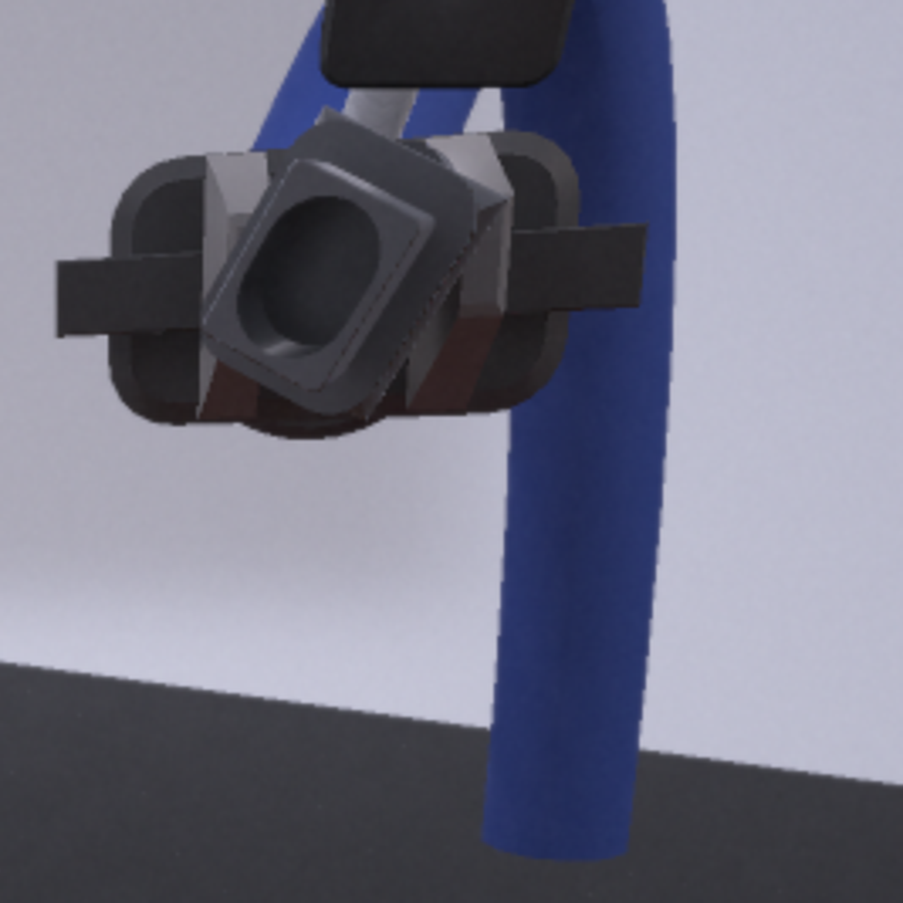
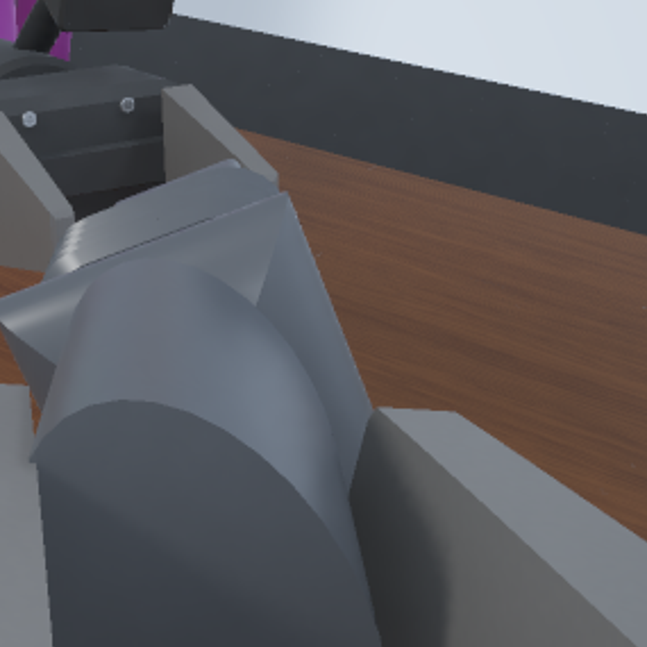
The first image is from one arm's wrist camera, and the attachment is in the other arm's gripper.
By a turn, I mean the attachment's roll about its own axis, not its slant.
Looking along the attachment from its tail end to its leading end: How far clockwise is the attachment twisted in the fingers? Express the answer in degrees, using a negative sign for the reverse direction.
-29

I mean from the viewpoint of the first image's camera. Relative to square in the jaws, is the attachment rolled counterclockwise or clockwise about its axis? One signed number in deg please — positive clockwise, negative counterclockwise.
+29

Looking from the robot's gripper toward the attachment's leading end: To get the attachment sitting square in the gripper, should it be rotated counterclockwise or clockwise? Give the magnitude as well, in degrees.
clockwise, 29 degrees

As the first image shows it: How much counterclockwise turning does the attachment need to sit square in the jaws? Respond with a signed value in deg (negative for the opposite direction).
+29
